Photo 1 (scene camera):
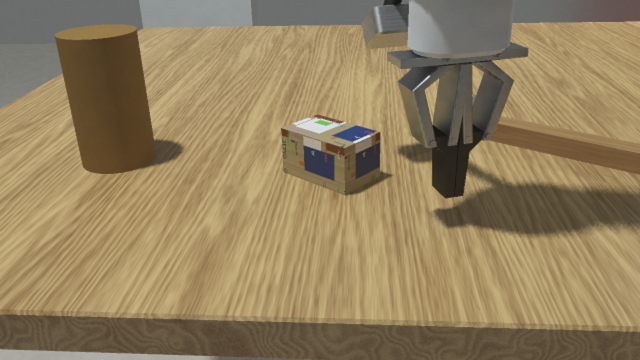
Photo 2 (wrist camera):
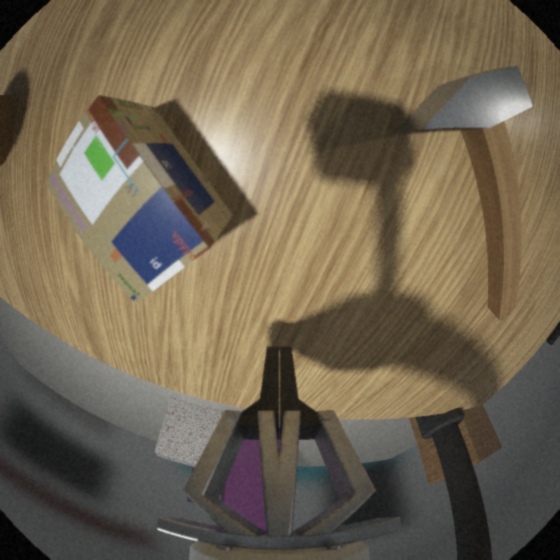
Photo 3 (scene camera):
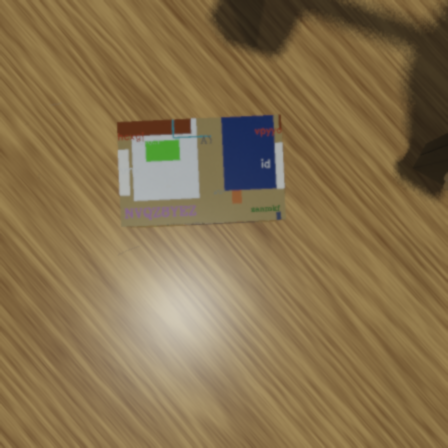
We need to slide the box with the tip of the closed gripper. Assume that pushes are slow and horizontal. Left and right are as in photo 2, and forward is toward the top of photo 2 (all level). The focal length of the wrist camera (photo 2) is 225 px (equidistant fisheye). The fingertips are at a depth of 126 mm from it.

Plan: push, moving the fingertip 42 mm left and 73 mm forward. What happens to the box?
It slides along with almost no turn.
